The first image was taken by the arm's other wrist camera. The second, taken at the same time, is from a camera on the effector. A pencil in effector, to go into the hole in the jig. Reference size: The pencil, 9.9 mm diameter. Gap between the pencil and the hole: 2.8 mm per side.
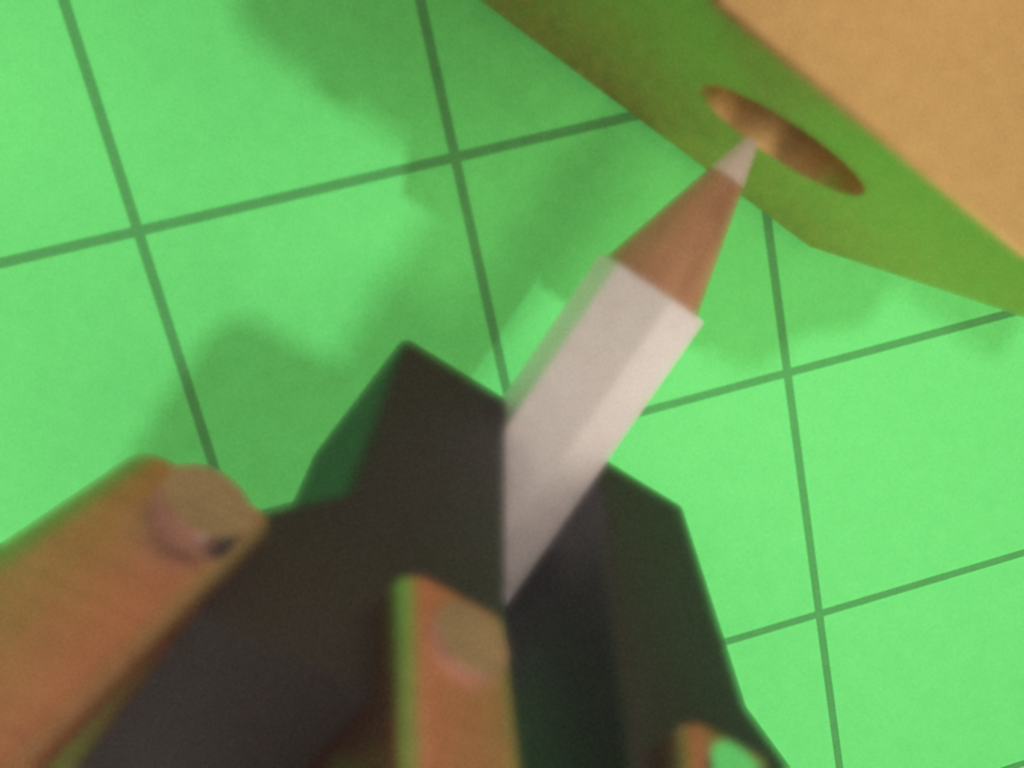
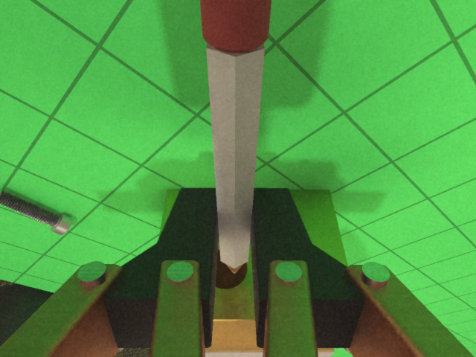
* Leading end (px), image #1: [752, 140]
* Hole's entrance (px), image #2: [225, 267]
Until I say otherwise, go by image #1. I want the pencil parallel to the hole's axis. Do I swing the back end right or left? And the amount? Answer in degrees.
0°
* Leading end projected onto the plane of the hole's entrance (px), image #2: [234, 274]
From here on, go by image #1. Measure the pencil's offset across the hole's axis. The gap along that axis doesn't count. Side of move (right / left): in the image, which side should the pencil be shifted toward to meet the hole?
Right
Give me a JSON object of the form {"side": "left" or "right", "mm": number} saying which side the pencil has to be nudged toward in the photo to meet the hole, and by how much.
{"side": "right", "mm": 2}
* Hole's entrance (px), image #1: [781, 141]
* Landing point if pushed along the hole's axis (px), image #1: [766, 120]
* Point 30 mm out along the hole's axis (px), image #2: [223, 221]
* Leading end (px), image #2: [234, 272]
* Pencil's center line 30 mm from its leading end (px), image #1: [534, 457]
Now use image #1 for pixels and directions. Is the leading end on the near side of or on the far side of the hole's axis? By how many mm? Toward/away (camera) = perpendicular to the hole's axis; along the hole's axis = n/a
Near side, 3 mm
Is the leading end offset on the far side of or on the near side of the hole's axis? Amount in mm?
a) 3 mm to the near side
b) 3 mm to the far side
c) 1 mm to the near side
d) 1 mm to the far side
a
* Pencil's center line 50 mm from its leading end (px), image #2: [234, 178]
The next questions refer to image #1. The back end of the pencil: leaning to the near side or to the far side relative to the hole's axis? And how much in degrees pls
0°
